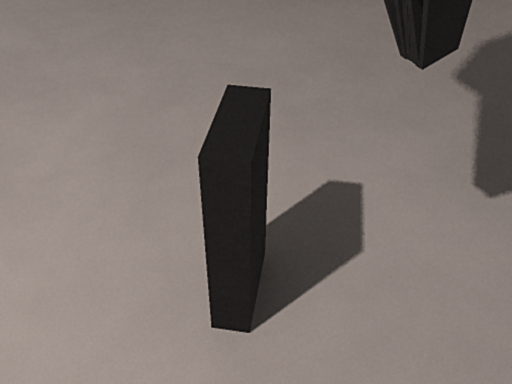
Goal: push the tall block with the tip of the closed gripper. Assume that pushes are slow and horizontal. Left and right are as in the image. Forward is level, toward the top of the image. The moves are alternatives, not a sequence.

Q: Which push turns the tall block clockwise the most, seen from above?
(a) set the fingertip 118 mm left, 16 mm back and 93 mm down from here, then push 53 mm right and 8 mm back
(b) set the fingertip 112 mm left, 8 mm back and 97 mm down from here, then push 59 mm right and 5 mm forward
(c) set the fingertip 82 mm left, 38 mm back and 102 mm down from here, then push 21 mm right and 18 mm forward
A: (b)
